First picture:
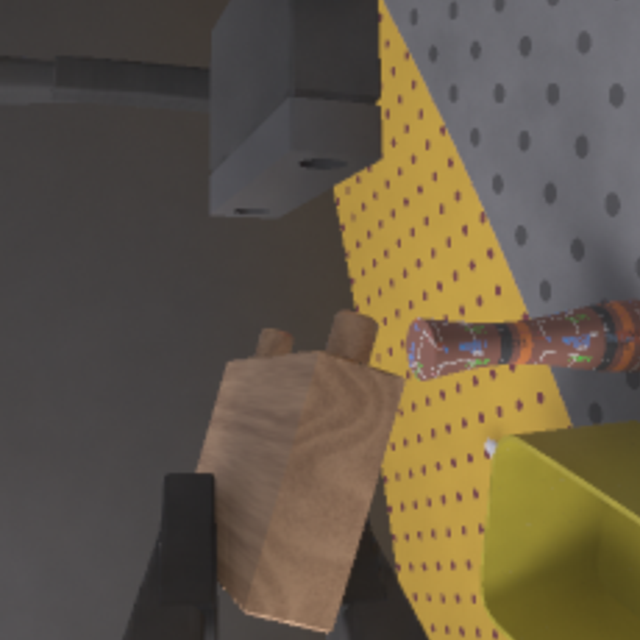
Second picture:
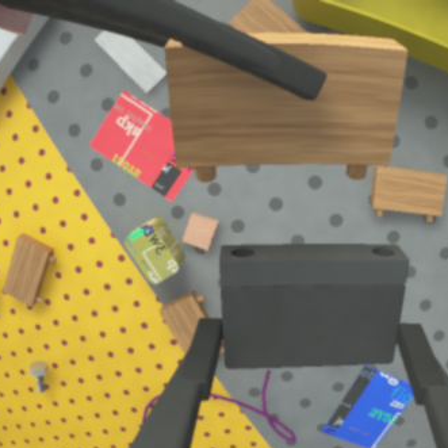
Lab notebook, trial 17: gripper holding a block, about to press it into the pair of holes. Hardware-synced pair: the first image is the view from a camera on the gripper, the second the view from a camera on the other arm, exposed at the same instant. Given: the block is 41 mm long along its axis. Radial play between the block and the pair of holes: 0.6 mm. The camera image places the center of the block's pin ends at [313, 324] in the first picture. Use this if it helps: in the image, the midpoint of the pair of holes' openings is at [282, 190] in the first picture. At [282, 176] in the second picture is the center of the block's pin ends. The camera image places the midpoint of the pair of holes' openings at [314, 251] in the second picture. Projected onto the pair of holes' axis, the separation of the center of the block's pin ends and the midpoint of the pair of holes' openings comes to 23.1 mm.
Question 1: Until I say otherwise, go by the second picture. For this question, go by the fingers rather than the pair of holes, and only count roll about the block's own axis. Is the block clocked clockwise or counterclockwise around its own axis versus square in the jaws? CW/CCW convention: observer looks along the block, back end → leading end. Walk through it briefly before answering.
Across its leading end, its midline runs from [196, 179] to [365, 176]
Square in the fingers, that would run from [196, 186] to [360, 169]
So it's rolled about 10° clockwise
=> clockwise

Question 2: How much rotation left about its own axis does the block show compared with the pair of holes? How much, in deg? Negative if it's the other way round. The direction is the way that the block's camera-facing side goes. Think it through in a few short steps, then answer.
Across its leading end, its midline runs from [196, 179] to [365, 176]
Matched to the pair of holes, that would run from [196, 178] to [365, 177]
So it's rolled about 1° right
=> -1

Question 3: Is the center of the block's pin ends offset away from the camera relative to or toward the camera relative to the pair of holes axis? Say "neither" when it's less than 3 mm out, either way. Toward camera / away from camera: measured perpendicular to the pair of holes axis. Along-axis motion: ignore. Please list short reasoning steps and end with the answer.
The second picture: leading end at [282, 176], pair of holes at [314, 251]
The first picture: leading end at [313, 324], pair of holes at [282, 190]
Let g be the gap along the axis, d the offset away from the second picture's camera, and s the offset to the right in the second picture
s ≈ -10.3 mm
In the second picture it looks 21.7 mm out along the axis: 0.93 g + 0.37 d + 0.01 s = 21.7
In the first picture it looks 4.8 mm across the axis (right is positive): 0.93 d - 0.37 s = 4.8
Solving: g = 23.0 mm, d = 1.1 mm
=> neither

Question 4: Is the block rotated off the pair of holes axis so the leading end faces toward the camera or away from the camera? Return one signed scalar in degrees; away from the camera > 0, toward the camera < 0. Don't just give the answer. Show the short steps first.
If it were straight, the block would be seen about 78° from end-on
It's seen about 61° from end-on
Its back end leans 78 - 61 = 17° toward the camera, so its leading end points away from the camera
=> 17

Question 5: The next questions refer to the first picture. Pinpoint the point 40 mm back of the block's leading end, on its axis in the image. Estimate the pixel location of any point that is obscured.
[242, 570]

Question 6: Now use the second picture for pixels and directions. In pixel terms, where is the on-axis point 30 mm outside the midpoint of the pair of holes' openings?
[318, 154]

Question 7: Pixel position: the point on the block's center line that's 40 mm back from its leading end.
[286, 41]

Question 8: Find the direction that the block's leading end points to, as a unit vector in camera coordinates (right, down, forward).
[-0.03, 0.68, 0.73]

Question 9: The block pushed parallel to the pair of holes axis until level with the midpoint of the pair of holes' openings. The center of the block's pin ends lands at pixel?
[280, 249]

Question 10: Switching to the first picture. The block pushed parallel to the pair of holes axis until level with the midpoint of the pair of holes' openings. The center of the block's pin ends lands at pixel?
[313, 180]
